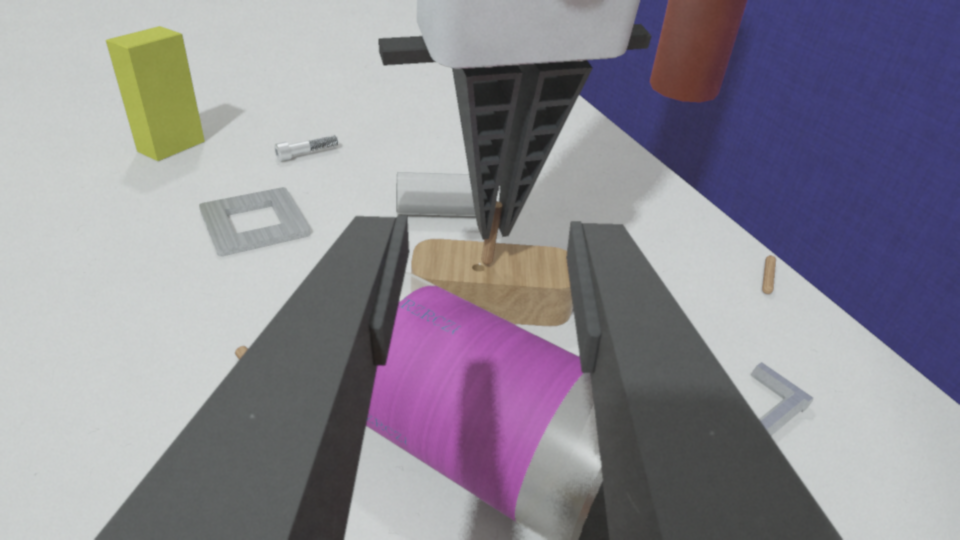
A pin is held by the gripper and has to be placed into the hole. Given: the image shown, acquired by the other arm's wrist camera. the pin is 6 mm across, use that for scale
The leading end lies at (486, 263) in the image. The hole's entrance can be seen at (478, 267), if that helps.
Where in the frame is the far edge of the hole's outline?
(478, 263)

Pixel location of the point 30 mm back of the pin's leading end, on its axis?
(494, 212)

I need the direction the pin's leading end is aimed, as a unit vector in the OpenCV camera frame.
[-0.12, 0.80, 0.59]

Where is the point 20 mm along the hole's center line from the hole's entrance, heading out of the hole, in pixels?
(481, 234)

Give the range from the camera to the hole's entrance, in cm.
31.7 cm

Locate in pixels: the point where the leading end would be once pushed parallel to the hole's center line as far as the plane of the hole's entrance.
(486, 265)

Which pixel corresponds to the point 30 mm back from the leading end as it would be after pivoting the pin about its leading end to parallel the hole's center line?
(491, 212)

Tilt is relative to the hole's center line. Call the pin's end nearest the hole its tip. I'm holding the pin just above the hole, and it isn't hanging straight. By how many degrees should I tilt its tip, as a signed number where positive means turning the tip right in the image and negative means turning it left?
3°

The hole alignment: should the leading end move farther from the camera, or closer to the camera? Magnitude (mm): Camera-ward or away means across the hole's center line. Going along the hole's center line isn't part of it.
Closer, 1.9 mm

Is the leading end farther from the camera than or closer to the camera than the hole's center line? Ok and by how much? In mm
Farther, 1.9 mm
